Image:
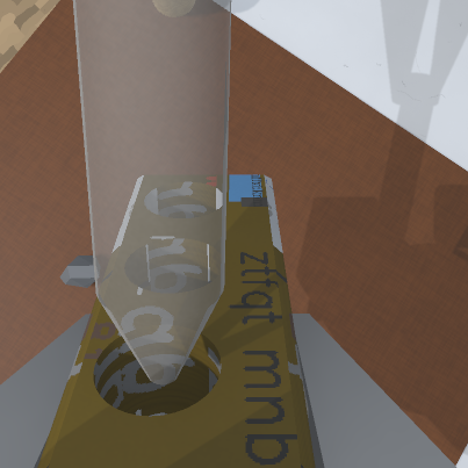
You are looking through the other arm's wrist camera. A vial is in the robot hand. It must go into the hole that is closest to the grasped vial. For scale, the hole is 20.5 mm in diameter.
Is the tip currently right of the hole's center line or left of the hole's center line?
Right

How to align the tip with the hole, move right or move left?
Left

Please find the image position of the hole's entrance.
(158, 365)

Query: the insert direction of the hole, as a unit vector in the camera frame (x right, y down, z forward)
[-0.01, 0.89, 0.45]

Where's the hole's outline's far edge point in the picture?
(155, 325)

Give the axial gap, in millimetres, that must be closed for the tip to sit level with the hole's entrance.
0.3 mm

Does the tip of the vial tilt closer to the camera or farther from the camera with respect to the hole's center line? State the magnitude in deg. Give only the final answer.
Closer, 4°

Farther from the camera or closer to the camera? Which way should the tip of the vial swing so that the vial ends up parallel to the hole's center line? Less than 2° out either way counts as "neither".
Farther

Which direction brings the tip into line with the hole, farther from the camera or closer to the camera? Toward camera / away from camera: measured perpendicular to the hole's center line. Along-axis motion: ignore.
Farther

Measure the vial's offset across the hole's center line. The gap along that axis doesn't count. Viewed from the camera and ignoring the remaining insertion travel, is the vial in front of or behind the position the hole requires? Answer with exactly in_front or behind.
in_front

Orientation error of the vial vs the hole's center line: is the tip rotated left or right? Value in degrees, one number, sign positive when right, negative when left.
-2

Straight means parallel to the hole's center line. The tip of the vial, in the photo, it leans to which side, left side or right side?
left

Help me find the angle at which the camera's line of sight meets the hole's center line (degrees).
47°

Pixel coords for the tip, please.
(163, 374)

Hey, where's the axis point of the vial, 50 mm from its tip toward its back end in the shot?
(154, 51)
